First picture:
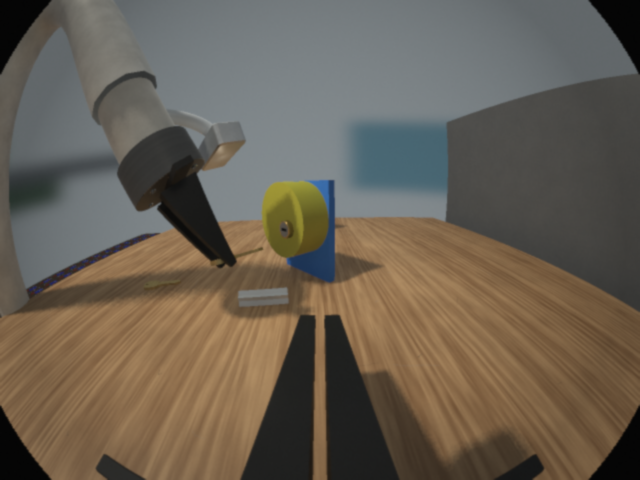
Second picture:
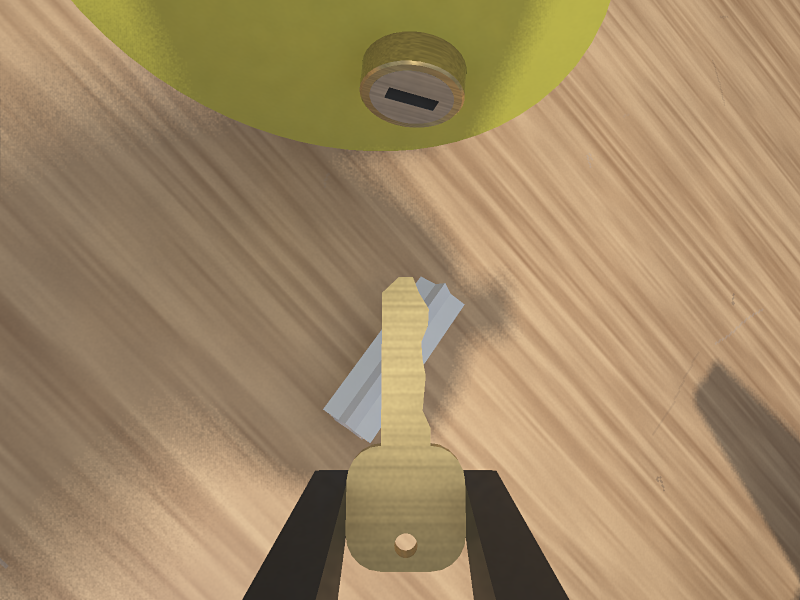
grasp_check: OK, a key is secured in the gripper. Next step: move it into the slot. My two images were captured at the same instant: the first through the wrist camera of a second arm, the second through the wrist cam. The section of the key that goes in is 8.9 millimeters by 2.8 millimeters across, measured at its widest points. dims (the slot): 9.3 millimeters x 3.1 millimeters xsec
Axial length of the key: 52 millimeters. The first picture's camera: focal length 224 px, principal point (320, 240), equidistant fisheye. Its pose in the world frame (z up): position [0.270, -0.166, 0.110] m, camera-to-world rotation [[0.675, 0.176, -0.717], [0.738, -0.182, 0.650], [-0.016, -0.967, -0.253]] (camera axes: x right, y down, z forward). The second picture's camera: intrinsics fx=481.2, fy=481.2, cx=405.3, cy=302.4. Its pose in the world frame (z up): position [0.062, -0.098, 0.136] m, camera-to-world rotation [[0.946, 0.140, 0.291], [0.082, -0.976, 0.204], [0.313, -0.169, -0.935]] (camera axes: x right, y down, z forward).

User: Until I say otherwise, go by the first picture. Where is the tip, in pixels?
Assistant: (262, 248)

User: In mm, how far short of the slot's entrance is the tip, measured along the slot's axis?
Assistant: 29.0 mm

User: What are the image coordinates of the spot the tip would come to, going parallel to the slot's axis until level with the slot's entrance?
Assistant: (287, 242)

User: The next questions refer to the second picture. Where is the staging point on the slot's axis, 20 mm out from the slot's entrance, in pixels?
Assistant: (402, 205)

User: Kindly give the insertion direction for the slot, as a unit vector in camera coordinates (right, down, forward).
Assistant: [0.08, -0.98, 0.20]

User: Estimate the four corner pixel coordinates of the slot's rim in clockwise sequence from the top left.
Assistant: (389, 86), (439, 101), (432, 110), (384, 97)

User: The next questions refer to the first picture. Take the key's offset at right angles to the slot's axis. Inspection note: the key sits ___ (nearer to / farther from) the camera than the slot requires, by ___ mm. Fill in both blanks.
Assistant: Nearer to, 1.9 mm

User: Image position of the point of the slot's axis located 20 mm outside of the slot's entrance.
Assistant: (266, 233)

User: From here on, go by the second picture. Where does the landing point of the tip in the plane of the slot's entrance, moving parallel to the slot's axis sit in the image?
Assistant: (417, 141)

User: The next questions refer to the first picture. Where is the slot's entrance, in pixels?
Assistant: (283, 229)

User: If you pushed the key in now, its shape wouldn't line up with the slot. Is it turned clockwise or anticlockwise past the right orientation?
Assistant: It's turned anticlockwise past it.

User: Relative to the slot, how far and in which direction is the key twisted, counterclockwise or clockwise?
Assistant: It's twisted 18.2° counterclockwise.

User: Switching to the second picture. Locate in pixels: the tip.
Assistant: (405, 278)

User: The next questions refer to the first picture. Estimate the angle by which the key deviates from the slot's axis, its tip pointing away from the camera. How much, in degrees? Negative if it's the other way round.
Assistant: 4.8

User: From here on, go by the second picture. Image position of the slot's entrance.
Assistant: (411, 99)

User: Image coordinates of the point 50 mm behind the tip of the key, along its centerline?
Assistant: (405, 557)

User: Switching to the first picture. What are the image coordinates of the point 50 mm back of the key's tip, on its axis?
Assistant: (213, 263)

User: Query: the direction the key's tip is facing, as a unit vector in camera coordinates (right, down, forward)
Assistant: [0.67, -0.22, 0.71]

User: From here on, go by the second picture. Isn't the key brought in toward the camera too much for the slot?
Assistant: No

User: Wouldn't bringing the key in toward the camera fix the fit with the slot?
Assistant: Yes
